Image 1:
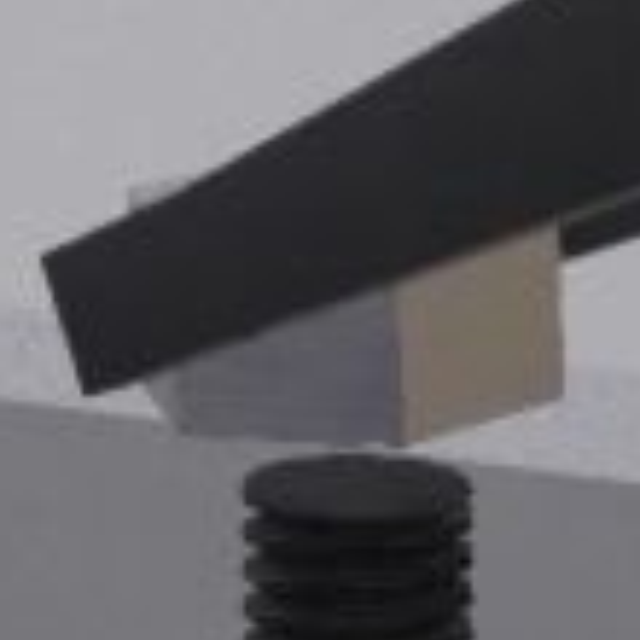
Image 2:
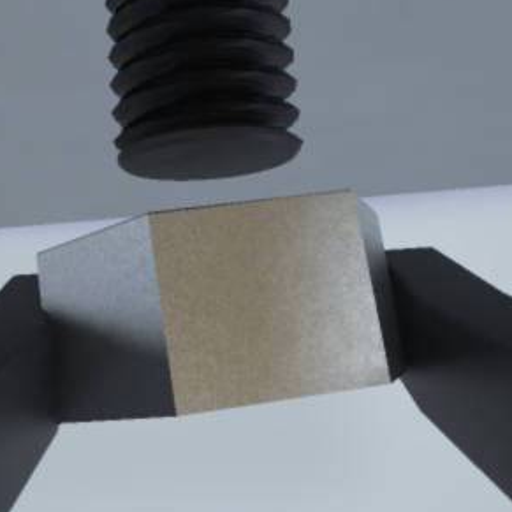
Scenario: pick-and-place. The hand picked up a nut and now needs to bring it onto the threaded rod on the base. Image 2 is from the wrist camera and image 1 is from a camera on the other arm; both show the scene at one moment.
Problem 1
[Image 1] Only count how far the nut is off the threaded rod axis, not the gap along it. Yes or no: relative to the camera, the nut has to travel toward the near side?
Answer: Yes
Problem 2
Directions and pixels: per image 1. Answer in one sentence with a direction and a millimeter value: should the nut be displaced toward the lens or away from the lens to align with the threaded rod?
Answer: It should be displaced 1.1 mm toward the lens.
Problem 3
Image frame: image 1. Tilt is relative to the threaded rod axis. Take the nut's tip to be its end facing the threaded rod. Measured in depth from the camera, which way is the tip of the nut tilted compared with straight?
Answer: Away from the camera
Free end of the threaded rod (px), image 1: (356, 477)
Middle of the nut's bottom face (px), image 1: (344, 390)
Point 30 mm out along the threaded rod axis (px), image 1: (355, 180)
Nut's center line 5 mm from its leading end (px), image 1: (342, 341)
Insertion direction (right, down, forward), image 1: [0.01, 1.00, 0.07]
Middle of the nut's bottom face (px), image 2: (211, 231)
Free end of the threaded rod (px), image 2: (208, 162)
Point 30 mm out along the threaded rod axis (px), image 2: (228, 406)
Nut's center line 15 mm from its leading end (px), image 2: (230, 351)
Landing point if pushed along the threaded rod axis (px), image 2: (206, 165)
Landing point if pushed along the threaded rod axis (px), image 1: (345, 475)
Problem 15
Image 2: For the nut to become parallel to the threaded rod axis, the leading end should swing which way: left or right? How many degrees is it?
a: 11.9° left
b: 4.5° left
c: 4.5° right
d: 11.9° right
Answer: c
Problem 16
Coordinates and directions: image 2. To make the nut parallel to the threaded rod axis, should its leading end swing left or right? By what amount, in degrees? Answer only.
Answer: 4.5° right
